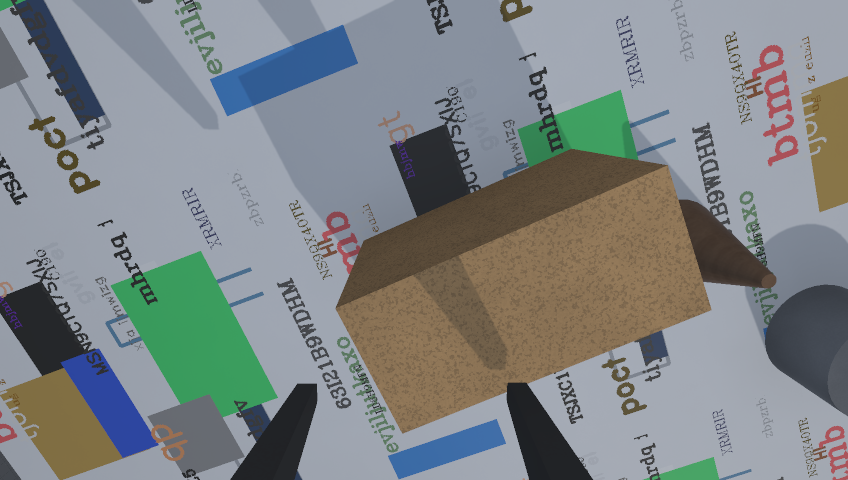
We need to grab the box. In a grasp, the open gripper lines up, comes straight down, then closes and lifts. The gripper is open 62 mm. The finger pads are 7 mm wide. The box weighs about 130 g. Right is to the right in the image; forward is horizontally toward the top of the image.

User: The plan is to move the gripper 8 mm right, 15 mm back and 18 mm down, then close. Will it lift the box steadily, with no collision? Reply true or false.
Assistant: false

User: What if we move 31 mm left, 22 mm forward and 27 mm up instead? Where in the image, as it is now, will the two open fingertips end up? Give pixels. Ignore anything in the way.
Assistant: [170, 375] and [413, 374]

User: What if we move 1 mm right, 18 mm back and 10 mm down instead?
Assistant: [328, 420] and [501, 419]

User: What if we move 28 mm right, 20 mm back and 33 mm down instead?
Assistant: [406, 386] and [557, 385]

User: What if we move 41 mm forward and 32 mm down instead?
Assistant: [328, 244] and [495, 245]

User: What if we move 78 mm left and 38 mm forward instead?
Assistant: [50, 281] and [258, 282]

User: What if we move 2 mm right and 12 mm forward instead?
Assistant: [321, 358] and [514, 357]

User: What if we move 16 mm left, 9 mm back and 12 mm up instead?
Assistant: [257, 439] and [460, 438]

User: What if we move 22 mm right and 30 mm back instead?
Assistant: [386, 467] and [565, 466]
